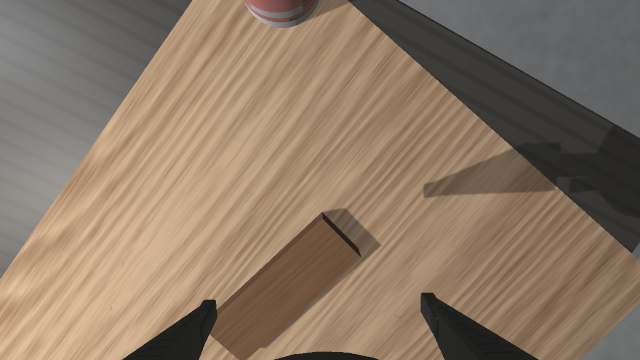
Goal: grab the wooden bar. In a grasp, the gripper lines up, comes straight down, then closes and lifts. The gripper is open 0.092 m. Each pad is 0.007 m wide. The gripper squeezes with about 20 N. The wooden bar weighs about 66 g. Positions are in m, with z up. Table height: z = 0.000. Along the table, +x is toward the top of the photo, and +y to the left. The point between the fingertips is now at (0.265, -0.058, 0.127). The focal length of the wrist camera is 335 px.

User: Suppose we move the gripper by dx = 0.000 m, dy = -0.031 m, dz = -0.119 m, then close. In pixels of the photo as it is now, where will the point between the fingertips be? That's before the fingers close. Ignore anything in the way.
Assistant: (354, 223)

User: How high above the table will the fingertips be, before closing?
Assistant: 0.007 m

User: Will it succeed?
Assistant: No

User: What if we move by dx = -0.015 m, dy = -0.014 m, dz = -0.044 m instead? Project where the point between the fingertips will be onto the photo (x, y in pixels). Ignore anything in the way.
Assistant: (340, 287)

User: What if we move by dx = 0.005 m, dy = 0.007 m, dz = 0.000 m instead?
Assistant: (303, 295)
